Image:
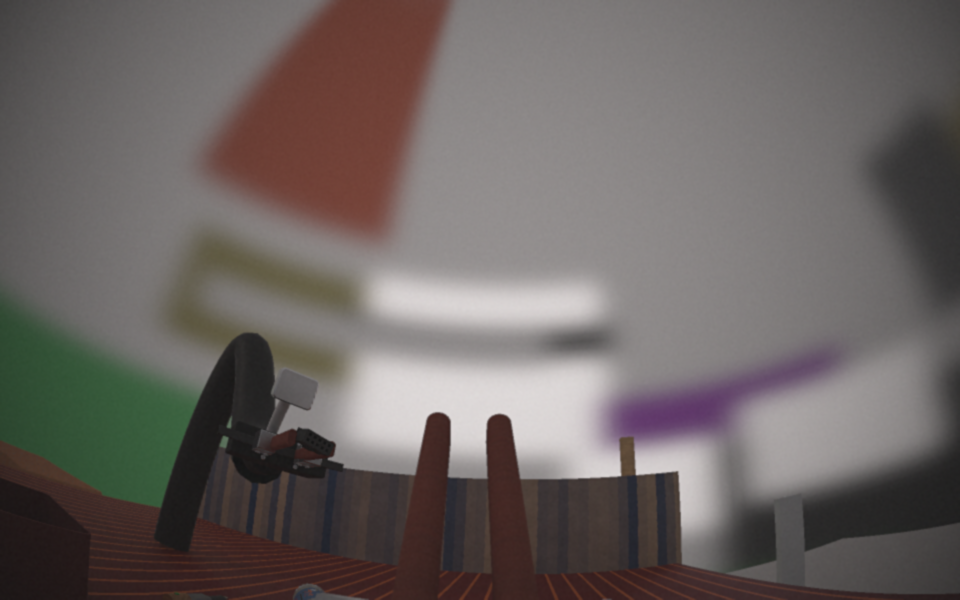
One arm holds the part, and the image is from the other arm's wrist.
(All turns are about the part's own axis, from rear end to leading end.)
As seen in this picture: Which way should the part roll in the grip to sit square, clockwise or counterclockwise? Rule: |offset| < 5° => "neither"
Counterclockwise

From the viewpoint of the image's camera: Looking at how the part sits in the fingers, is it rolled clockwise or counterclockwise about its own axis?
Clockwise

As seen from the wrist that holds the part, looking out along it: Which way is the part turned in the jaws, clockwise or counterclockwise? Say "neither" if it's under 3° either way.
Counterclockwise

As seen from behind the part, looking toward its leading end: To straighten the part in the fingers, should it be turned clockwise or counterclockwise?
Clockwise
